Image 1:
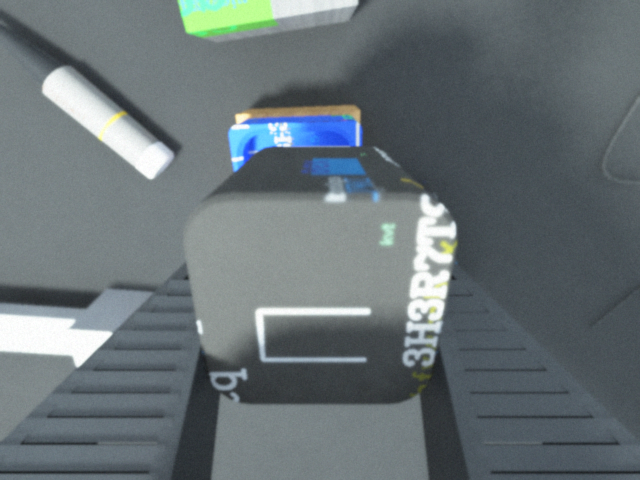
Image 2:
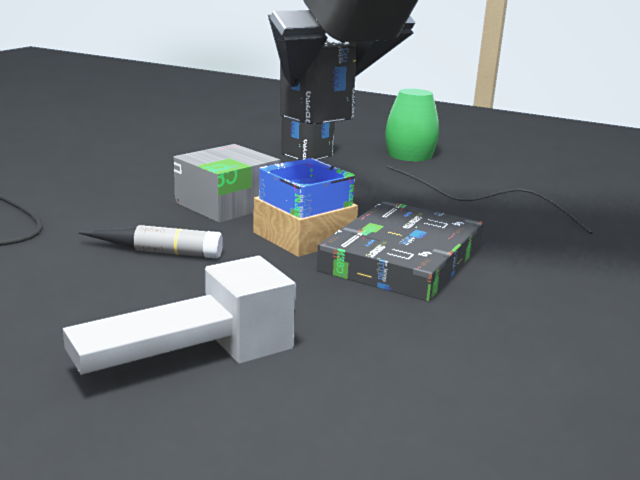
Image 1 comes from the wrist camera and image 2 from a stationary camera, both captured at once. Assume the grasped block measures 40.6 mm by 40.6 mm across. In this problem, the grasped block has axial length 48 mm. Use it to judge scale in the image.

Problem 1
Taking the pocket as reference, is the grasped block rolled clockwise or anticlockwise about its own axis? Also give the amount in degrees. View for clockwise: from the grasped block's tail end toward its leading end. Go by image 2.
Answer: clockwise, 2°
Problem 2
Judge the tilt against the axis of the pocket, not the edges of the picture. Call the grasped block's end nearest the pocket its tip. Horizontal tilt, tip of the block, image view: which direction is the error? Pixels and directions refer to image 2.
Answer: Right
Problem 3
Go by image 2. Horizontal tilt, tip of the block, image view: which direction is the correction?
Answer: Left
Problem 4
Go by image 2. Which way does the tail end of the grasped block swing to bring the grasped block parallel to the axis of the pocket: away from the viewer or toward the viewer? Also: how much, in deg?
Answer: toward, 2°
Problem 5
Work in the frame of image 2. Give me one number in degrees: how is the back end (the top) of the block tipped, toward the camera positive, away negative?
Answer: -2°
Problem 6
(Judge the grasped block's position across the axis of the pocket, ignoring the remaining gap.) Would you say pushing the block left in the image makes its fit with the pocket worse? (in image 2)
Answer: No
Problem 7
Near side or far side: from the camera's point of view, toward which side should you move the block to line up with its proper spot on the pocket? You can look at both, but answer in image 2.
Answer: Near side
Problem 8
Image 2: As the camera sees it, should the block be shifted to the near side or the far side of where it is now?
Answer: the near side
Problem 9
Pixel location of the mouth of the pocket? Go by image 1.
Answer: (298, 188)
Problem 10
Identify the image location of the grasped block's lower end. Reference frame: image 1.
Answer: (319, 217)
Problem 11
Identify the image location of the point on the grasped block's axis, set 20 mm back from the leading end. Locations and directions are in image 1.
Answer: (319, 245)
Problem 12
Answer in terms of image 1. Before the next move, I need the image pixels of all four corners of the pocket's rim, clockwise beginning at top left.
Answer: (238, 135), (352, 131), (351, 234), (252, 237)
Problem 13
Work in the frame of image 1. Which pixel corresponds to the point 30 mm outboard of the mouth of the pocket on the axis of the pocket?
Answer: (293, 216)
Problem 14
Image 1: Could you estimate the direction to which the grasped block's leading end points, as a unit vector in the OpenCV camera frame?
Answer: [0.00, -0.40, 0.92]
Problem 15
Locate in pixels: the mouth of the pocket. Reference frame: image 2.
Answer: (307, 171)
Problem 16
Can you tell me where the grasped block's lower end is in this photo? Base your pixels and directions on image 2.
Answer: (316, 116)
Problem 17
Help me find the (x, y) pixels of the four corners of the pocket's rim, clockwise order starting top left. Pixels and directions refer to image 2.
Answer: (264, 168), (311, 159), (349, 174), (302, 184)
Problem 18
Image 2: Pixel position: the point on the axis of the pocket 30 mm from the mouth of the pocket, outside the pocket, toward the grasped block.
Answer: (308, 129)
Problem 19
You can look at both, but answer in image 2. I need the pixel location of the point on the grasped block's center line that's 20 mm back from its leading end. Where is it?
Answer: (317, 87)
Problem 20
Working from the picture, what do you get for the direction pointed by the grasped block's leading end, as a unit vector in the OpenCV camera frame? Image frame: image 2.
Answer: [-0.02, 0.94, 0.35]
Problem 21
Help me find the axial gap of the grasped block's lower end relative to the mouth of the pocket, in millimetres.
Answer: 36.9 mm
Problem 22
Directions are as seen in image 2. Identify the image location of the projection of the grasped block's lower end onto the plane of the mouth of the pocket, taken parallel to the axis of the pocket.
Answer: (314, 168)
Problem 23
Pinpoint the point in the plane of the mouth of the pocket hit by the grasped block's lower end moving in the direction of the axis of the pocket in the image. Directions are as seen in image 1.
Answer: (319, 181)
